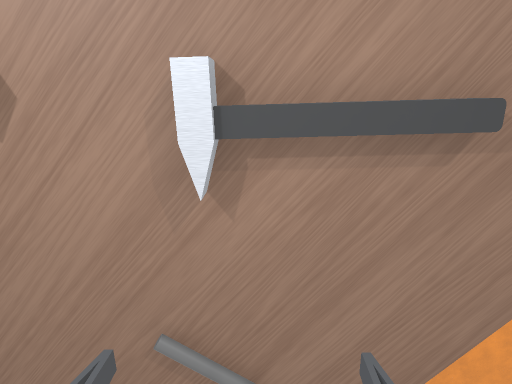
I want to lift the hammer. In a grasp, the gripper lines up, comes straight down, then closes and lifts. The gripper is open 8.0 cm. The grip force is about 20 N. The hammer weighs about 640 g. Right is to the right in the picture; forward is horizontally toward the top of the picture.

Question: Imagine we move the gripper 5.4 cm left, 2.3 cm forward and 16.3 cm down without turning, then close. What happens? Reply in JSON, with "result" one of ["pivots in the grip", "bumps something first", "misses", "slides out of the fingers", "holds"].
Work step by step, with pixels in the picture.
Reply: Open fingertips: (137, 174) and (236, 173)
Their height above the table: 3.3 cm
Way in: clear.
Between the pads: nothing. They close 0.4 cm short of it.
Answer: {"result": "misses"}
